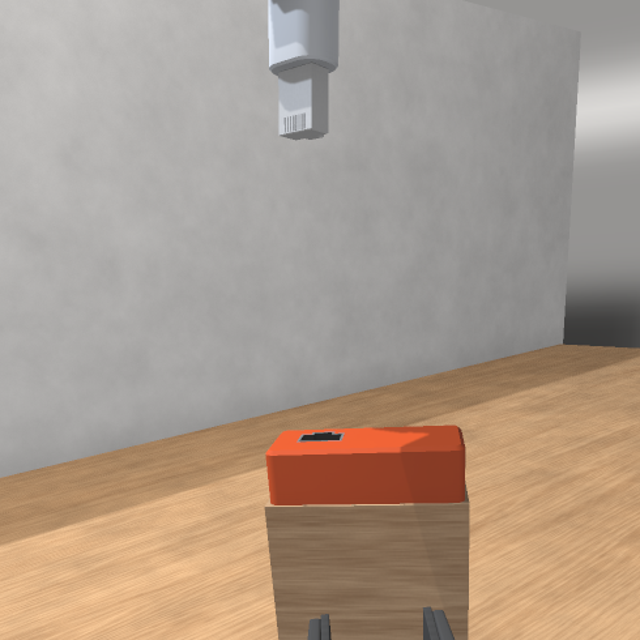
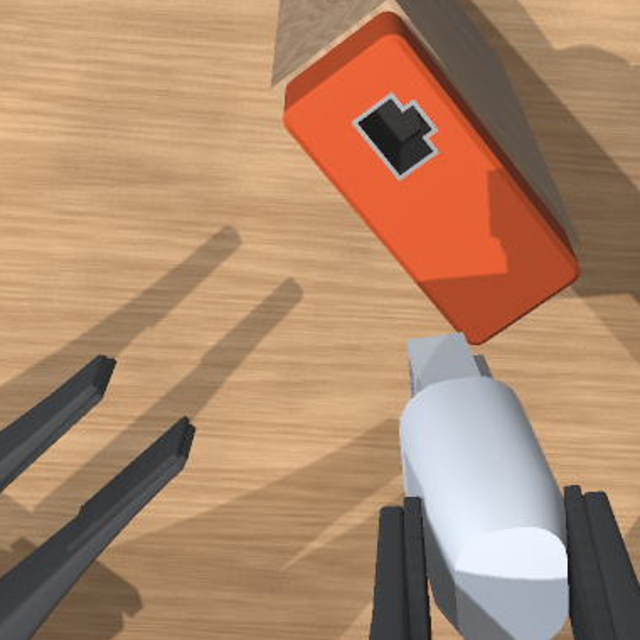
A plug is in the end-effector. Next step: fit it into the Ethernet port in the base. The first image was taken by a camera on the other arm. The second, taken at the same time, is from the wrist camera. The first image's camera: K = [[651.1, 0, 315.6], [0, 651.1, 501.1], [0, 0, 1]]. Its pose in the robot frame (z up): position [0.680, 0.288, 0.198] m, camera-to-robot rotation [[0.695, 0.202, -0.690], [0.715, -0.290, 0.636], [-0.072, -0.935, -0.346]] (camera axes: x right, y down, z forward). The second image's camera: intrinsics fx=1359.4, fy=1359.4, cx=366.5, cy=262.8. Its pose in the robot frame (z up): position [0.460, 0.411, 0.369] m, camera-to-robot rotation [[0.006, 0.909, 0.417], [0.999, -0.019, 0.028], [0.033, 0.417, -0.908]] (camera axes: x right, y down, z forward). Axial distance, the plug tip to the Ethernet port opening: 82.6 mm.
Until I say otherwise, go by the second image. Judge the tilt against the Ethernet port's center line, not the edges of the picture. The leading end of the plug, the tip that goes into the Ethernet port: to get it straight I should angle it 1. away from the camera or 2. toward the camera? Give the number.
1
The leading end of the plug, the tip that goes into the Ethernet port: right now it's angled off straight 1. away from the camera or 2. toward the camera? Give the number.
2
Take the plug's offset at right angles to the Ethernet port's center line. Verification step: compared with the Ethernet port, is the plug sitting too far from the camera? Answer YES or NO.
YES
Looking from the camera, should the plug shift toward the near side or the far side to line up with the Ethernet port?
Near side
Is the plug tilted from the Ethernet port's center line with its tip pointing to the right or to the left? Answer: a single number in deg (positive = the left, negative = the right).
5.3
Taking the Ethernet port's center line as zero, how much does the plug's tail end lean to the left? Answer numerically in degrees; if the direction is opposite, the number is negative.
-5.3
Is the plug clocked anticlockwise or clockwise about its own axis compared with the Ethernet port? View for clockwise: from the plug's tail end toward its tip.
clockwise
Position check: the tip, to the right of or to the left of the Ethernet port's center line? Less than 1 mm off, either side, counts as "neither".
neither
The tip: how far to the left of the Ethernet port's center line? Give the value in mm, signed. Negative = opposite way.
-0.5
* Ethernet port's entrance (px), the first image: (321, 437)
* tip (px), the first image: (303, 135)
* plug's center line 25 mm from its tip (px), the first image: (303, 24)
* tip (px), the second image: (437, 378)
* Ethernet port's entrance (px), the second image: (395, 137)
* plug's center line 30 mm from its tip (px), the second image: (491, 532)
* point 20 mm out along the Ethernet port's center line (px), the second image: (402, 179)
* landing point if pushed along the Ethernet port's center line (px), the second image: (399, 141)
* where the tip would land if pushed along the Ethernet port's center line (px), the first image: (324, 437)
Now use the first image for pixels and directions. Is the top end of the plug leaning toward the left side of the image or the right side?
Right side
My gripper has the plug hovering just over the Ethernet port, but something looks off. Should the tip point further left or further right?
Further right.
